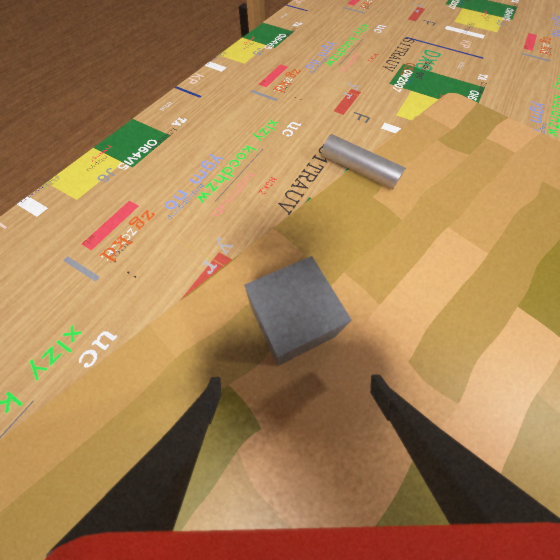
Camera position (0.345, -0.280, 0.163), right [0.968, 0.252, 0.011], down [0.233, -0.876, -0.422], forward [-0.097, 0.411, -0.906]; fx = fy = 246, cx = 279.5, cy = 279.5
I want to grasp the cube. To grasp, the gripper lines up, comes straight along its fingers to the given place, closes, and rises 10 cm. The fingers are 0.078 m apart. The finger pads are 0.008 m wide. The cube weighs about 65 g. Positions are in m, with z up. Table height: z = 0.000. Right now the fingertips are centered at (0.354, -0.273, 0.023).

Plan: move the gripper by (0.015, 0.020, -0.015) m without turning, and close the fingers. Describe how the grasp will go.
A finger catches its edge, and pushes it aside.
